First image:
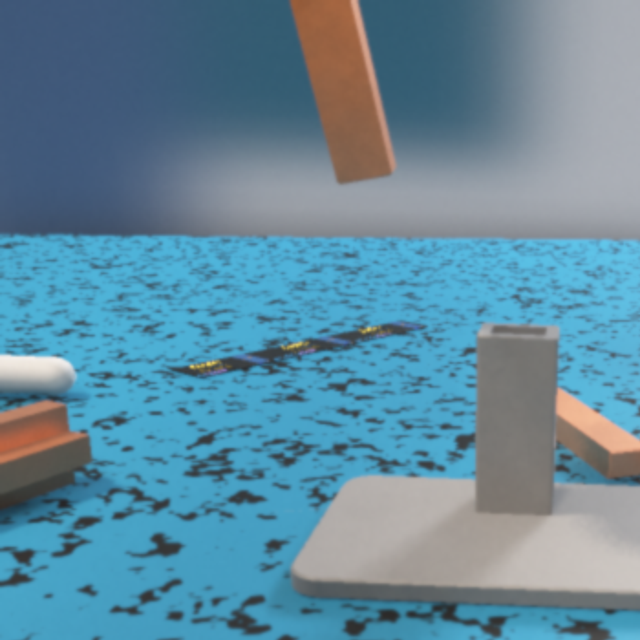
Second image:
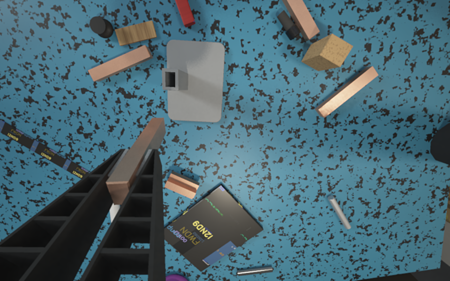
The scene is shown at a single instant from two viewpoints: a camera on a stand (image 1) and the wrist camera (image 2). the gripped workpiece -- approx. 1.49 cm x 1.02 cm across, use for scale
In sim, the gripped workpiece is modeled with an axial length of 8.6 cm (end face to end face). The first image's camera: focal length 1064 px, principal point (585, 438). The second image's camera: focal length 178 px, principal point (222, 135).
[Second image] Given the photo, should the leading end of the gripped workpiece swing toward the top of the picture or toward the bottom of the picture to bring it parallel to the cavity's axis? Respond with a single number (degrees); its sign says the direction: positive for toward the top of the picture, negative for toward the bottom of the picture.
-13
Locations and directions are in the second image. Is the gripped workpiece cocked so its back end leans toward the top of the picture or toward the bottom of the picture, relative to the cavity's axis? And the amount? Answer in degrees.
Down, 13°
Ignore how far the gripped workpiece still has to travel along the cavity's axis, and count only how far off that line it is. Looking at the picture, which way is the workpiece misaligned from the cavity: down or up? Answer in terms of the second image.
Down
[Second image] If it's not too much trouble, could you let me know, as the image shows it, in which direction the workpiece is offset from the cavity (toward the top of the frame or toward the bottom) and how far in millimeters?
Toward the bottom of the frame, 41.2 mm
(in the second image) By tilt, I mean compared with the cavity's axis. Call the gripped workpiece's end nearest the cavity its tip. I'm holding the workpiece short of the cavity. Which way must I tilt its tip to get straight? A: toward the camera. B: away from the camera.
A
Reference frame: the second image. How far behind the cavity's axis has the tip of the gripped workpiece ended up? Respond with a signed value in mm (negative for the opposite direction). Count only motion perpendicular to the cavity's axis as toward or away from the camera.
+8.7
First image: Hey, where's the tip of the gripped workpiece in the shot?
(367, 177)
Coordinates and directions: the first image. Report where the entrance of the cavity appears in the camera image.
(519, 330)
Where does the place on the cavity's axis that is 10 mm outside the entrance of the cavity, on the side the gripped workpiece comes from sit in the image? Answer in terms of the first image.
(519, 295)
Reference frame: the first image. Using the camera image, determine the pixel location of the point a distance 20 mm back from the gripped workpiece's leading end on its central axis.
(349, 101)
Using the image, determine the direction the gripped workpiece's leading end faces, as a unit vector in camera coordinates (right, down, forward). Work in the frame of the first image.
[0.16, 0.90, 0.40]
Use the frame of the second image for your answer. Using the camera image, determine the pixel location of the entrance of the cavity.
(170, 79)
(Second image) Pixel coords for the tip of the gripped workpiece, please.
(159, 125)
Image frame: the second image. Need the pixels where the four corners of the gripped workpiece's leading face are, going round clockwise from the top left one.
(153, 118), (163, 118), (165, 131), (155, 131)
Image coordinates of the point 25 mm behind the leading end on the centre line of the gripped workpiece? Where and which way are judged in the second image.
(152, 137)
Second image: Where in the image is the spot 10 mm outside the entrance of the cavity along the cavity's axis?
(167, 79)
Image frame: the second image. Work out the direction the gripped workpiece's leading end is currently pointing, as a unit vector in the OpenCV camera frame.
[-0.09, -0.45, 0.89]
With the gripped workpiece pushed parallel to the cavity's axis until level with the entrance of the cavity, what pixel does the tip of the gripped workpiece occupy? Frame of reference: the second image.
(171, 118)
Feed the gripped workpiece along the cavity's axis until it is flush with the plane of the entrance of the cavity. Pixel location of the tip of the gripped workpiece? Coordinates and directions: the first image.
(370, 324)
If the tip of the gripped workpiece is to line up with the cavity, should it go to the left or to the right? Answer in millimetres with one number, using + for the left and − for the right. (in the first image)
-41.9
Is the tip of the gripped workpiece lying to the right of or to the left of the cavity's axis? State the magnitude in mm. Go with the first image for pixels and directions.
Left, 41.9 mm
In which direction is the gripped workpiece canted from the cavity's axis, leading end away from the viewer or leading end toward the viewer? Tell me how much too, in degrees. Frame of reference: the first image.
Away, 5°
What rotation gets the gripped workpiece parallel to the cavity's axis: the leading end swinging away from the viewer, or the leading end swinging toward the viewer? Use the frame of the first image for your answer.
Toward
